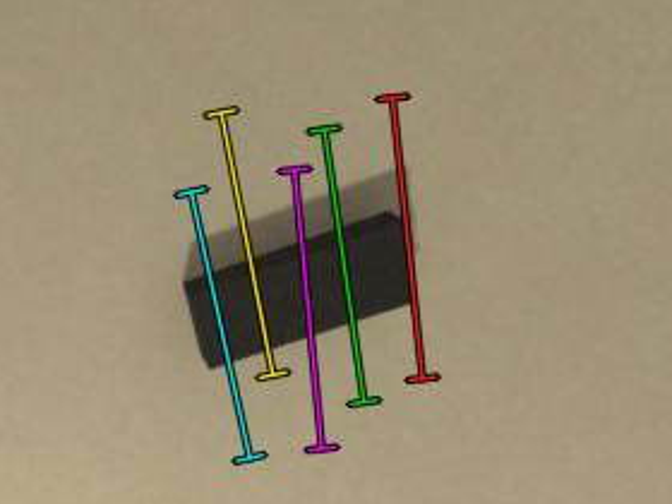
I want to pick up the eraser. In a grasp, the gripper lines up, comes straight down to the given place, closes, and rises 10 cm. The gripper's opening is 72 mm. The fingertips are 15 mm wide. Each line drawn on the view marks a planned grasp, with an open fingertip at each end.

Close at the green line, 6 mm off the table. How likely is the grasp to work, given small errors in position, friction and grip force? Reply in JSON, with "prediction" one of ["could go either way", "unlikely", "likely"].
{"prediction": "likely"}
